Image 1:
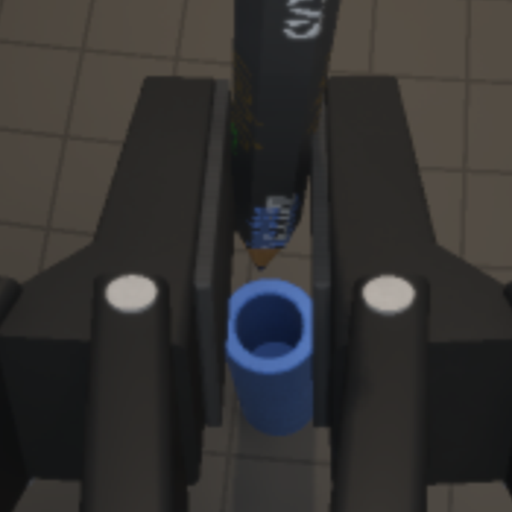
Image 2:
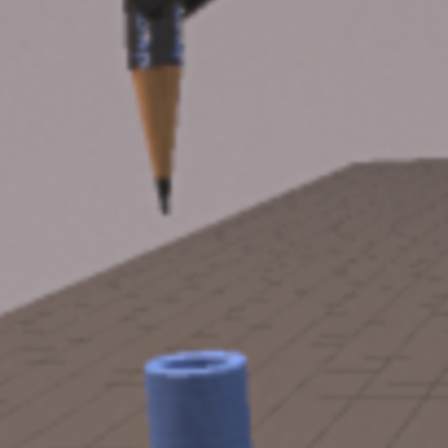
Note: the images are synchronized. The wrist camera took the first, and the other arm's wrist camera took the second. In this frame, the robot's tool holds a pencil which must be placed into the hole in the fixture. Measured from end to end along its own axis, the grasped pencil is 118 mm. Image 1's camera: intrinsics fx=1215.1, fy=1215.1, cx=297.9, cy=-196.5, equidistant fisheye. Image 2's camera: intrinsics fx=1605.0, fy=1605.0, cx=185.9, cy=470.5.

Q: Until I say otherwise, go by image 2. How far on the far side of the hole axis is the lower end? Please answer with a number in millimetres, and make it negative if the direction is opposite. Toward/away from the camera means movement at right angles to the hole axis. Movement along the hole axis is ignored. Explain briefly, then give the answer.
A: Image 2: lower end at (165, 214), hole at (195, 361)
Image 1: lower end at (260, 268), hole at (269, 325)
Let g be the gap along the axis, d the offset away from image 2's camera, and s the offset to the right in image 2
s ≈ -3.1 mm
In image 2 it looks 24.1 mm out along the axis: 0.98 g + 0.19 d = 24.1
In image 1 it looks -0.3 mm across the axis (right is positive): 0.99 d + 0.1 s = -0.3
Solving: g = 24.6 mm, d = 0.0 mm
Answer: 0.0
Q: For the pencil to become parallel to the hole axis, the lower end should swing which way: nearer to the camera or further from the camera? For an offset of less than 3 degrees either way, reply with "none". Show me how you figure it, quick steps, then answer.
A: If it were straight, the pencil would be seen about 84° from end-on
It's seen about 88° from end-on
Its top leans 88 - 84 = 4° further from the camera, so its lower end points nearer to the camera
Answer: further
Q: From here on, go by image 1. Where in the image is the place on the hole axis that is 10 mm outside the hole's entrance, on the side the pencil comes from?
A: (267, 310)
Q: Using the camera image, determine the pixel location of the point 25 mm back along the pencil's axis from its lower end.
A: (265, 215)
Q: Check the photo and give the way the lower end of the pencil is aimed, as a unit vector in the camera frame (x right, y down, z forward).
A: [-0.06, 0.62, 0.78]
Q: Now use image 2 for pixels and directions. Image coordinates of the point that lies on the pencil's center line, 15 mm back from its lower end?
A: (159, 119)
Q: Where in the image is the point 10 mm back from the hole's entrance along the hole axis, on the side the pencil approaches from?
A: (190, 301)
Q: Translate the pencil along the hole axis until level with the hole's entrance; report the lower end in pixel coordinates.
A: (176, 363)
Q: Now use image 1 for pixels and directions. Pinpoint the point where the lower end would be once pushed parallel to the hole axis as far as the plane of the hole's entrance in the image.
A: (265, 308)
